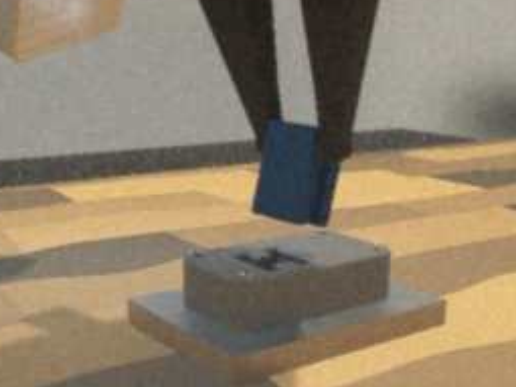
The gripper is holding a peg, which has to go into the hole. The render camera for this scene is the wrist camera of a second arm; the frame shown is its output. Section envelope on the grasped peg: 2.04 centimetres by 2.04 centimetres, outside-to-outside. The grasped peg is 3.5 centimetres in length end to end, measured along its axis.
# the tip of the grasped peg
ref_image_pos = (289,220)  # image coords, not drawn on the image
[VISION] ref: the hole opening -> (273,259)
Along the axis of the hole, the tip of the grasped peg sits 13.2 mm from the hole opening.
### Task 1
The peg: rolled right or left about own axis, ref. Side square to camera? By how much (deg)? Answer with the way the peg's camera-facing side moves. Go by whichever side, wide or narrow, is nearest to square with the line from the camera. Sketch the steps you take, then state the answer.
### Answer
Across its tip, its midline runs from (268,215) to (310,225)
Square to the camera, that would run from (263,215) to (314,225)
So it's rolled about 34° left
=> 34° left
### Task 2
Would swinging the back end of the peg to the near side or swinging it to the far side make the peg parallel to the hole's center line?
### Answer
Near side
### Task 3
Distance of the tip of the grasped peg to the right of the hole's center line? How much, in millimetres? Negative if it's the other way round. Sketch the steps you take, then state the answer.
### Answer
Tip at (289,220), hole at (273,259)
Gap along the axis ≈ 13.2 mm
Pushed straight in, it lands at (288,255)
Its miss has a component of 14.1 px right
Scale that way ≈ 2.76 px/mm
Offset = 14.1 / 2.76 = 5.1 mm
=> 5.1
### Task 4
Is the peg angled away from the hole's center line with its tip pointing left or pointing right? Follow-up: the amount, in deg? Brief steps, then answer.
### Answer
Tip at (289,220)
30 mm back along its center line: (306,138)
If it were straight, that would be at (291,138)
The difference has a component of 14.5 px right
At about 2.82 px/mm, that's 14.5 / 2.82 = 5.1 mm
Its back end leans asin(5.1 / 30) = 10° that way, so its tip points left
=> 10° left
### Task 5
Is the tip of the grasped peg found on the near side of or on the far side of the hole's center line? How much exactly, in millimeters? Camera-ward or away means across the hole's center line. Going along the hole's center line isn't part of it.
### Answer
Can't tell exactly from this view: somewhere between 2.0 mm to the near side and 10.0 mm to the far side. A closer look or another angle would help.
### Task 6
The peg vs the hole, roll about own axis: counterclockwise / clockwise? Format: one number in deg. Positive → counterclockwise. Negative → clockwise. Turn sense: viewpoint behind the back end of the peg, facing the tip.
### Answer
13
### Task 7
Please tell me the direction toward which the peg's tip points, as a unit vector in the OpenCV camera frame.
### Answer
[-0.19, 0.98, 0.10]
